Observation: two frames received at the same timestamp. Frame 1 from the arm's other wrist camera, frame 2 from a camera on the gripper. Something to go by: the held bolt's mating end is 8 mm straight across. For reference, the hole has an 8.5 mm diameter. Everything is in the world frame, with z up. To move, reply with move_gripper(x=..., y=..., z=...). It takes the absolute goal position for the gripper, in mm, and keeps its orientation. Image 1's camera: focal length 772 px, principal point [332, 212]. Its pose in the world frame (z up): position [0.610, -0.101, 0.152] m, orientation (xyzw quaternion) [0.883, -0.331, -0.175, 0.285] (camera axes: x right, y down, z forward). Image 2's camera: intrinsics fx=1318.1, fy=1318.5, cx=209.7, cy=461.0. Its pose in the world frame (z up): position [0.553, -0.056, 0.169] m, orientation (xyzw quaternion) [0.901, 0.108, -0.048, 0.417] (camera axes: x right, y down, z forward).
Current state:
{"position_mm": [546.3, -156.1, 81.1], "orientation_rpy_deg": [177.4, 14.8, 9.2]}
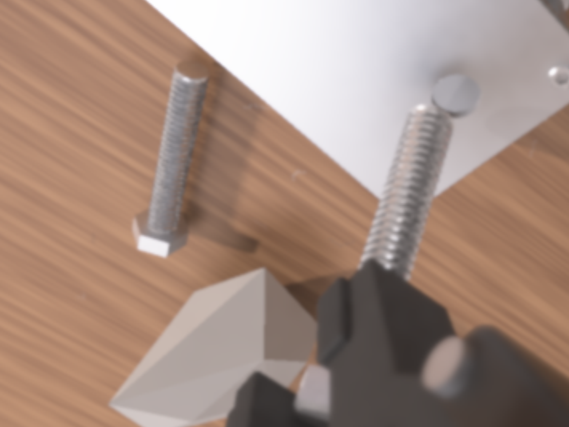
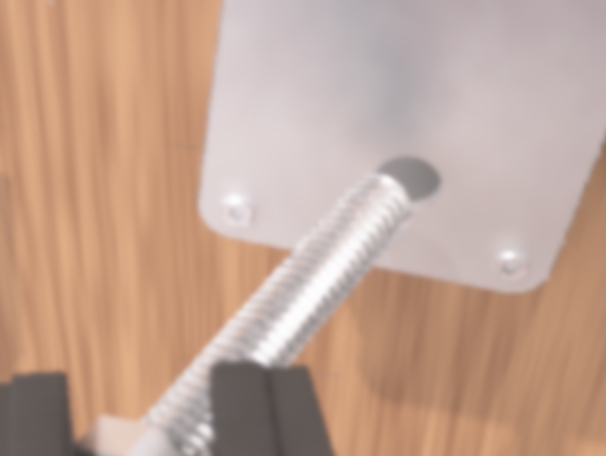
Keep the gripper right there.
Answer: move_gripper(x=546.3, y=-156.1, z=81.1)
